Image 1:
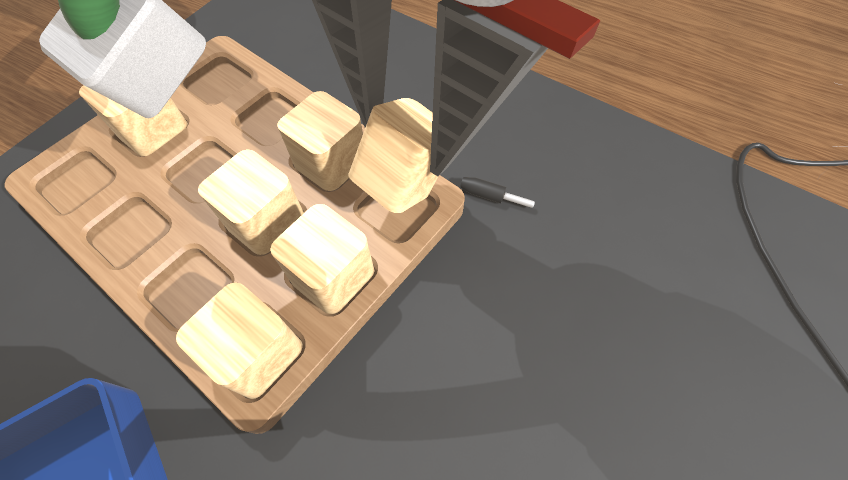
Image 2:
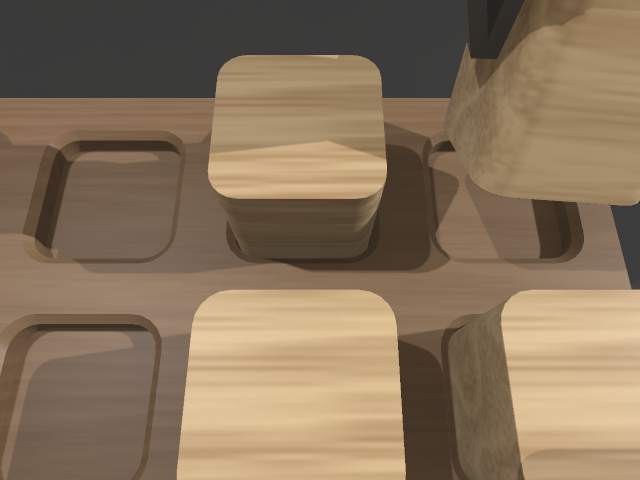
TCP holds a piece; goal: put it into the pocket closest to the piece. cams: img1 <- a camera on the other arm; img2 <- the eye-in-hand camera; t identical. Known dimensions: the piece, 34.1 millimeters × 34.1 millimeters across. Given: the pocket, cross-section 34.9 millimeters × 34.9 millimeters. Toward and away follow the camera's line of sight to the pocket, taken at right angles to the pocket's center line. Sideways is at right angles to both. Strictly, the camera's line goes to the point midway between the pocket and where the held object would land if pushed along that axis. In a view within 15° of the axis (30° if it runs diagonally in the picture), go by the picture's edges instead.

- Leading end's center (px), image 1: [389, 184]
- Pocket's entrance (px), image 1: [396, 204]
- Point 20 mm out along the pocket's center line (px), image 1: [394, 183]
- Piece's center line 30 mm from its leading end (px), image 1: [411, 135]
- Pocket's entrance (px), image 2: [500, 192]
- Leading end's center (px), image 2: [532, 157]
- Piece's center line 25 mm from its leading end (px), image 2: [585, 35]
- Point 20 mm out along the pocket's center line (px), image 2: [533, 150]
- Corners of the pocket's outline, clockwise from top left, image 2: [427, 136], [554, 136], [580, 255], [439, 255]
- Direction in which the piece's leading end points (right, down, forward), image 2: [-0.10, 0.78, 0.62]
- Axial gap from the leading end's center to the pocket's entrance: 21 mm
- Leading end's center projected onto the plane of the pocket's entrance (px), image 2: [496, 200]
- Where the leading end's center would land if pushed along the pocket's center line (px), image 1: [392, 206]

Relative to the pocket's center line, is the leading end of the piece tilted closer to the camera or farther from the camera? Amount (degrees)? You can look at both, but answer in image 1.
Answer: Closer, 17.3°

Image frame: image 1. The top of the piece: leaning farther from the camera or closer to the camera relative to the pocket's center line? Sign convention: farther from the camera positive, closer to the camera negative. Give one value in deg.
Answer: 17.3

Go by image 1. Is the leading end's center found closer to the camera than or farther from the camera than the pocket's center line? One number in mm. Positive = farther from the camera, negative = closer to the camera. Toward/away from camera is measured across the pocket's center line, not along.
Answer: -1

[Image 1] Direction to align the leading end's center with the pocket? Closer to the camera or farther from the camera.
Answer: Farther

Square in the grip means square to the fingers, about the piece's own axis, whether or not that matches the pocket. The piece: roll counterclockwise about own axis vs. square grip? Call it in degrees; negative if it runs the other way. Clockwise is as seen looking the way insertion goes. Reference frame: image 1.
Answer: 1.5

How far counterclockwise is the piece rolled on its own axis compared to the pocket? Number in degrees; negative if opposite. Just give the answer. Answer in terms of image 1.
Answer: 0.0
